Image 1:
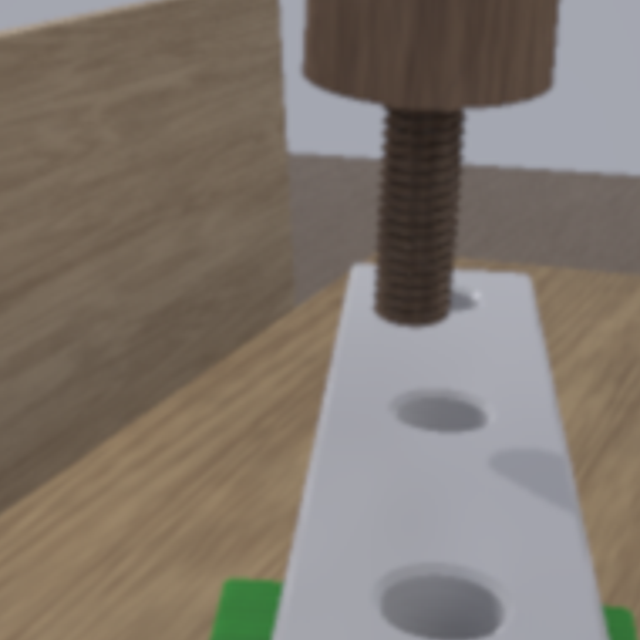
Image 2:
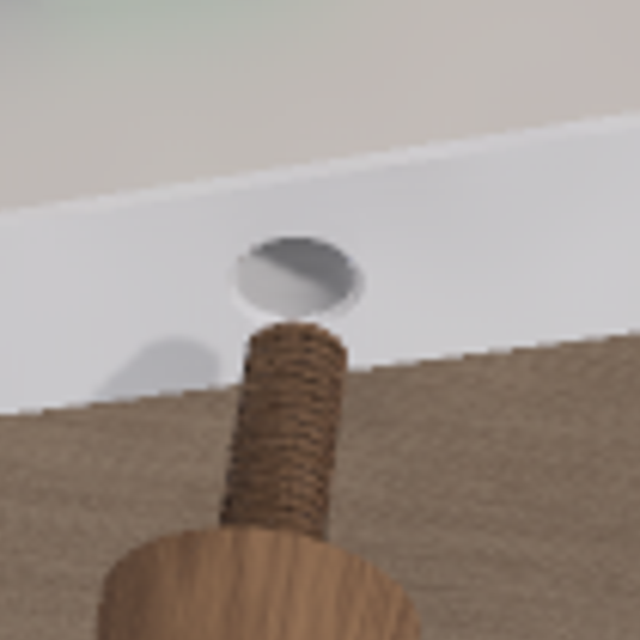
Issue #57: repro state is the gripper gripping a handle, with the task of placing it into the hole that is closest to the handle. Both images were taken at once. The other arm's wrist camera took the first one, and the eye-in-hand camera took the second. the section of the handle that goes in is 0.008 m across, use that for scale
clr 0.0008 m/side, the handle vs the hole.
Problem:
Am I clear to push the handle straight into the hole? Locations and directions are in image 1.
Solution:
Not yet. Swing the handle's rear end 6° further from the camera, pivoting on its tip. Shift the handle 4 mm to the right and 1 mm nearer to the camera. Then guide it straight in.
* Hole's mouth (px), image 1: (442, 409)
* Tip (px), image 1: (411, 312)
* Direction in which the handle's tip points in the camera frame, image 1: [-0.03, 0.88, 0.47]
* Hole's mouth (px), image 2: (294, 284)
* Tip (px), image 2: (297, 351)
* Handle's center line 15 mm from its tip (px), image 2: (273, 514)
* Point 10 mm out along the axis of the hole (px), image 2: (291, 384)
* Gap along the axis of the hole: 10 mm
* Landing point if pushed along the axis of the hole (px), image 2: (299, 251)
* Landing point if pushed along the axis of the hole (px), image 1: (405, 402)
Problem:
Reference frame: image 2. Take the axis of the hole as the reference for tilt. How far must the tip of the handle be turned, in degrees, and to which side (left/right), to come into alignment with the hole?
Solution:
6 degrees, left
